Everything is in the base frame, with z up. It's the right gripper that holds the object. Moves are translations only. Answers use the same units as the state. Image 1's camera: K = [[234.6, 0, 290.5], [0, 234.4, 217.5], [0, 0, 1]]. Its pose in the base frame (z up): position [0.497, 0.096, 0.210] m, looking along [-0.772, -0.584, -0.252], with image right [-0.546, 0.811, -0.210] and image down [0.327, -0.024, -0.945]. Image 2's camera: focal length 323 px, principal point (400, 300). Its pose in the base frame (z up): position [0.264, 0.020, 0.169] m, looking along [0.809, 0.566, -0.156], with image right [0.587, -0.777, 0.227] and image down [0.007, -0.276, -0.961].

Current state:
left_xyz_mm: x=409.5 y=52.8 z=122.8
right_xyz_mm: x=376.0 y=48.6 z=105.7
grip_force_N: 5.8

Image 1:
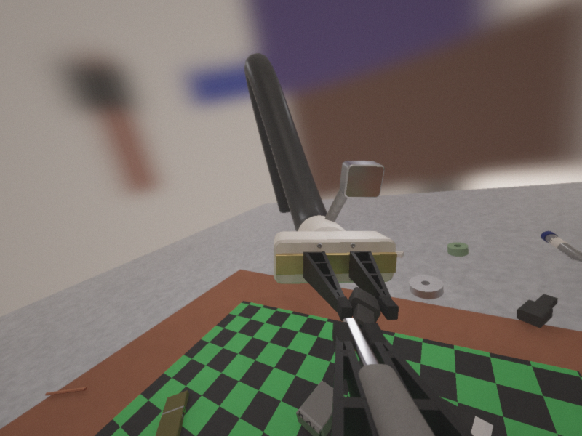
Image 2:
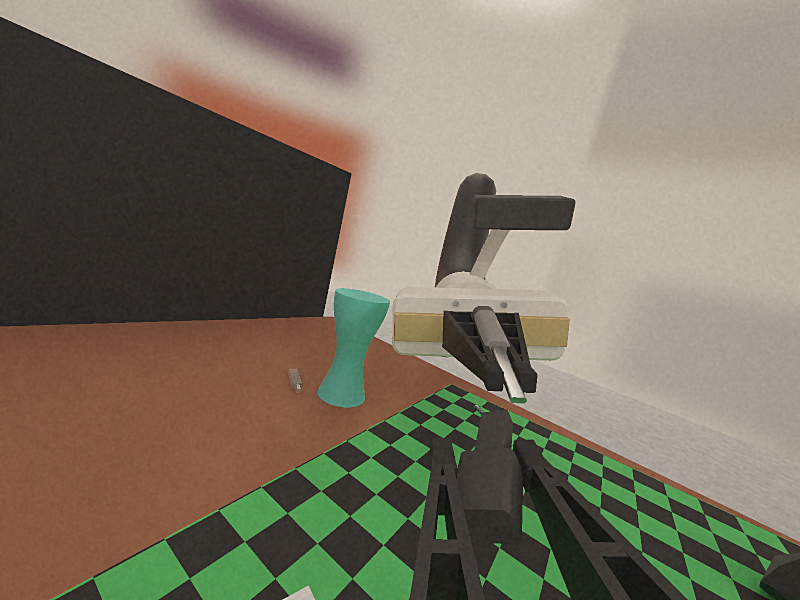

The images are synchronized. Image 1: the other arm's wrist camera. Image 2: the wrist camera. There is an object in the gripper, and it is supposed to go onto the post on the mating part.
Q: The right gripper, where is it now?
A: x=376.0 y=48.6 z=105.7
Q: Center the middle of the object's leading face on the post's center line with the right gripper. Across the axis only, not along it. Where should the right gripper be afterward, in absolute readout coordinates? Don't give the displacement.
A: x=378.6 y=41.8 z=113.6
